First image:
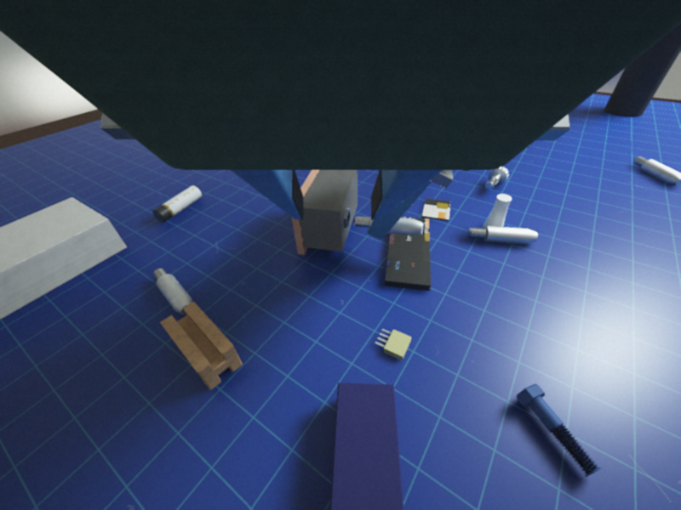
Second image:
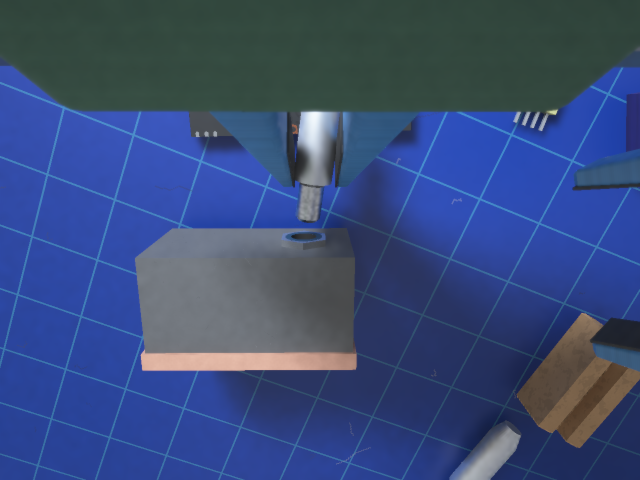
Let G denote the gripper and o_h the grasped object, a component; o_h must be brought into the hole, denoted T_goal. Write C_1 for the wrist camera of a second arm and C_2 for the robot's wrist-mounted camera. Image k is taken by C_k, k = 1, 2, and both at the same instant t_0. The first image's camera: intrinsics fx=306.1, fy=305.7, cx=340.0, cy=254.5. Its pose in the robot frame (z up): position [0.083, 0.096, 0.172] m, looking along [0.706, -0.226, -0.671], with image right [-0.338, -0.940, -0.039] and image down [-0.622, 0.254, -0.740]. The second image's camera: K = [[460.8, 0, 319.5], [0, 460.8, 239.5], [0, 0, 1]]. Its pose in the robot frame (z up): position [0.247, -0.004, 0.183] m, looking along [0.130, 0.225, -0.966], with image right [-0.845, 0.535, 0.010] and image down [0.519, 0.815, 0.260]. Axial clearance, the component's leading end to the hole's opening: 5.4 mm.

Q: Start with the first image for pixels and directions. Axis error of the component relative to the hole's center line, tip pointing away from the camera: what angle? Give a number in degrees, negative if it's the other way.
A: +9
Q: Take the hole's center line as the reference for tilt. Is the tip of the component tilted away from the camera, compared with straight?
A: Yes
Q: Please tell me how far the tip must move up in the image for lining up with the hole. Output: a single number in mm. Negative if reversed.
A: +2.0
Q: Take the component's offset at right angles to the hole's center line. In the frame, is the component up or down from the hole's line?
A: It's down from the line in the frame.
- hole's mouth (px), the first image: (348, 218)
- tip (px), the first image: (354, 221)
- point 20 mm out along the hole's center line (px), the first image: (373, 220)
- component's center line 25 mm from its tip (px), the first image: (385, 224)
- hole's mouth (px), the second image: (303, 236)
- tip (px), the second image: (307, 220)
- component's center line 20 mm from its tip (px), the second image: (314, 162)
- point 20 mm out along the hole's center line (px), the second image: (303, 178)
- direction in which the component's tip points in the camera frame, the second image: [-0.14, 0.93, 0.34]
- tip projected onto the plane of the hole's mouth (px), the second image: (307, 235)
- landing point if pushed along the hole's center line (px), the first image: (348, 220)
